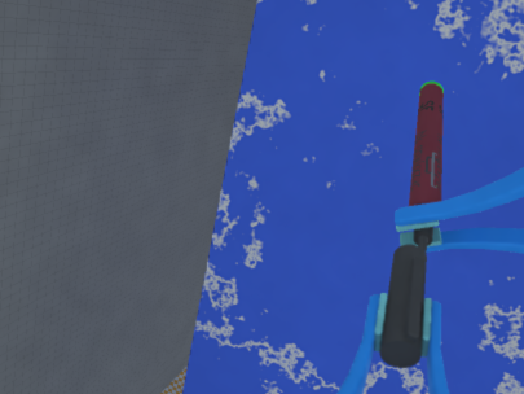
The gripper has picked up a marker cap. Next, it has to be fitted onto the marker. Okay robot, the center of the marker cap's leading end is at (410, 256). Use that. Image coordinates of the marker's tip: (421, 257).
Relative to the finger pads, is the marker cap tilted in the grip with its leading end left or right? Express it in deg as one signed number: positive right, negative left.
0
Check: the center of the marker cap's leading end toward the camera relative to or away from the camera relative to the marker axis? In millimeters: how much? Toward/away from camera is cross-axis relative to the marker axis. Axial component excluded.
toward, 5.8 mm
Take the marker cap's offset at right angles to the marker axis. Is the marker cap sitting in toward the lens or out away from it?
in
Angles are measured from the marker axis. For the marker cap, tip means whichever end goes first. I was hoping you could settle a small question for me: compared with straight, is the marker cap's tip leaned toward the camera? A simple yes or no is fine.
No
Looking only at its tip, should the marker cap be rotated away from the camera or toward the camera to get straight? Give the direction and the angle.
Toward the camera, 2°
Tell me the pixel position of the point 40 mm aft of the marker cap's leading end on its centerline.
(400, 353)
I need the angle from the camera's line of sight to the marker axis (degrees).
44 degrees
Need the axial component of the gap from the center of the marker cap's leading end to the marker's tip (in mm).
6.2 mm
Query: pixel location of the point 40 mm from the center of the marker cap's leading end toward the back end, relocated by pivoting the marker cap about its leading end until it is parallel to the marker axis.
(401, 357)
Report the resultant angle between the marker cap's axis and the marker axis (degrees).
3 degrees
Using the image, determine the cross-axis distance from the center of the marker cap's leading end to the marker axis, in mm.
7.1 mm
